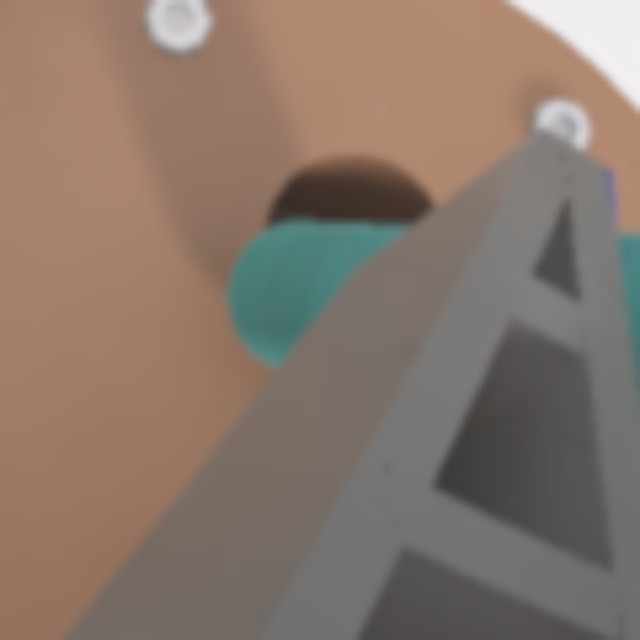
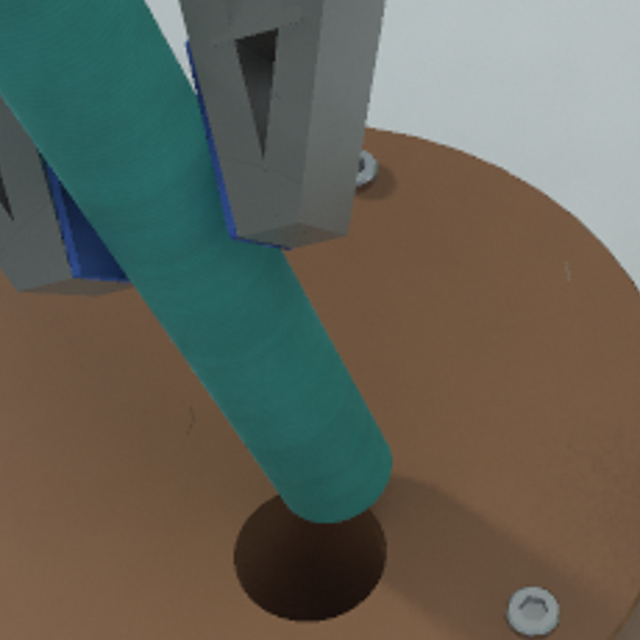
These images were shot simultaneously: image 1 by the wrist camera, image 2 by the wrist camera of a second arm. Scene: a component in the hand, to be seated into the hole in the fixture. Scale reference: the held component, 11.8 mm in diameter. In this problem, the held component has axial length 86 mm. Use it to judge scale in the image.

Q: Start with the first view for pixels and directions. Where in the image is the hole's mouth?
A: (356, 245)

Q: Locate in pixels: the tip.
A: (288, 295)

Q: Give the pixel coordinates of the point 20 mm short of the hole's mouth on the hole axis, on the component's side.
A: (432, 217)

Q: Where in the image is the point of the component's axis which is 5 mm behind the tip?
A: (317, 299)

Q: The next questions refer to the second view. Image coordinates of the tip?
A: (340, 479)

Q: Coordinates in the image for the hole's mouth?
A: (310, 553)

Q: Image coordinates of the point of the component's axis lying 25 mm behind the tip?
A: (251, 335)

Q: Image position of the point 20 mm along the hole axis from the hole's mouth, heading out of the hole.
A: (290, 445)

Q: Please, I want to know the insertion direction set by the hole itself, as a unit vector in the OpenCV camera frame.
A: [0.03, 0.44, 0.90]

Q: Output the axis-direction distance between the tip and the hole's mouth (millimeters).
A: 2.5

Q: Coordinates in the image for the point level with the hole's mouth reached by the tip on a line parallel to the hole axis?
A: (342, 492)

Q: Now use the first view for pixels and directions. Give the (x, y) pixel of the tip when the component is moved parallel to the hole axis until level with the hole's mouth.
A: (281, 297)

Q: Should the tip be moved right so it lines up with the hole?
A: Yes

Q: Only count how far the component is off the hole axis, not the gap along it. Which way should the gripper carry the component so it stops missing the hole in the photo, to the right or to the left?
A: It should carry it to the right.

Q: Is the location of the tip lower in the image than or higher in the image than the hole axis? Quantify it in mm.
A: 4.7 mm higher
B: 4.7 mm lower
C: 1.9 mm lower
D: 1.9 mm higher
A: B

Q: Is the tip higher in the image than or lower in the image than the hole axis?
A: Lower

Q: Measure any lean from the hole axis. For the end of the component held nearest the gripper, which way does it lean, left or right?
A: right

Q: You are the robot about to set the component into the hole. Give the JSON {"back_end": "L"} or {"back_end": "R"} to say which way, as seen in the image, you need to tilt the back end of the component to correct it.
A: {"back_end": "L"}

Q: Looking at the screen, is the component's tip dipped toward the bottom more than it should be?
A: No

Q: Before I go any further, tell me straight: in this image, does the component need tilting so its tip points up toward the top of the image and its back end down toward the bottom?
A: No
